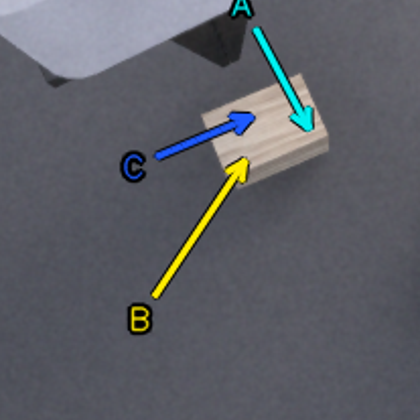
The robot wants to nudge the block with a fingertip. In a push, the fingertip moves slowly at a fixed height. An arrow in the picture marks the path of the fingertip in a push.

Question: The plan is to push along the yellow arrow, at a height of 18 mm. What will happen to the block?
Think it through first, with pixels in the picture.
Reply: The push goes from (155, 295) to (244, 161).
In the picture, it goes mostly up.
The center of mass is at (268, 133).
The push's line passes through the center of mass.
Pushing up, through the center of mass, slides it with almost no turn.
Answer: It slides along with almost no turn.
